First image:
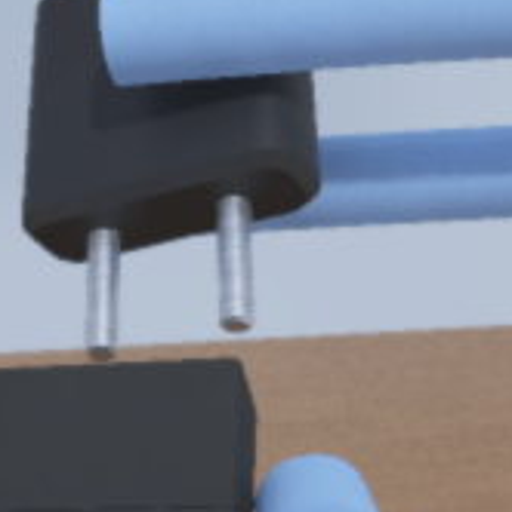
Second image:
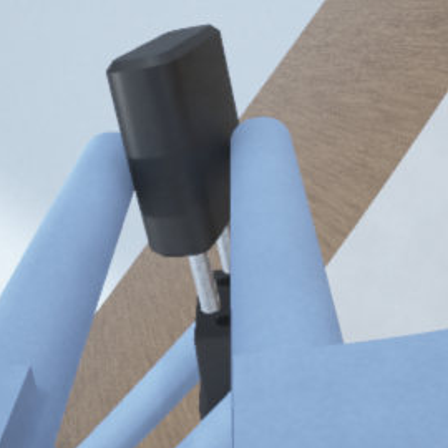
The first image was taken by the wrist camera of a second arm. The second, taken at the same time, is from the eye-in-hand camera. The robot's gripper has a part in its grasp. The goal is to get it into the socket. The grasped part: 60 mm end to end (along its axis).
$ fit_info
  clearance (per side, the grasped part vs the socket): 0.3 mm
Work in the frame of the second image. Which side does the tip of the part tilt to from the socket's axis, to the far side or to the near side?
Near side
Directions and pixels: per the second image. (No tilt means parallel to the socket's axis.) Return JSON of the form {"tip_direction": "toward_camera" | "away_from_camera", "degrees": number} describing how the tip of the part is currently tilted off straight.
{"tip_direction": "toward_camera", "degrees": 3}
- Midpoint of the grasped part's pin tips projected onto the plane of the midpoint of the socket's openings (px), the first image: (164, 389)
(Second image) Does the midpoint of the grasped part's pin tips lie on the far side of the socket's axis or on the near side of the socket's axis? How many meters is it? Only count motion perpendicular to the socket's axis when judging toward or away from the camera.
Near side, 0.006 m
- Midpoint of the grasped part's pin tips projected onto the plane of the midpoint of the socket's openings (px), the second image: (225, 313)
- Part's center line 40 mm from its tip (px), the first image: (167, 89)
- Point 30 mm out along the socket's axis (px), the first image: (133, 200)
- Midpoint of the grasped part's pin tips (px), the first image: (167, 342)
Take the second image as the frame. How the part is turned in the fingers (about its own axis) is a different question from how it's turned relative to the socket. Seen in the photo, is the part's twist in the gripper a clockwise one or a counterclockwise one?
It's a clockwise twist.
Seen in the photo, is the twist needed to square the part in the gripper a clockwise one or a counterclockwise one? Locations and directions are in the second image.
It's a counterclockwise twist.
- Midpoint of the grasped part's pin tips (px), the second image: (222, 289)
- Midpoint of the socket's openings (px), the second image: (225, 300)
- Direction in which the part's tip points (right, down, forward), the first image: [0.01, 0.90, -0.43]
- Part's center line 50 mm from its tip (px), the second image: (175, 87)
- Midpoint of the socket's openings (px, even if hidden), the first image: (115, 391)
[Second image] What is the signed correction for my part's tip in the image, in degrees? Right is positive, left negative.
-5°
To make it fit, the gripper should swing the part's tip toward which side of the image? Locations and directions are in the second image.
Left
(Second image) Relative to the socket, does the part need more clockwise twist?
No.
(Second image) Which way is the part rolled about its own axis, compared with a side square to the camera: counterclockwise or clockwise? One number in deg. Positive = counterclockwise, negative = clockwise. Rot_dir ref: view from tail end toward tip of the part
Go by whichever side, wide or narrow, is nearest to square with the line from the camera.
-21
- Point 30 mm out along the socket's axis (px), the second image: (212, 190)
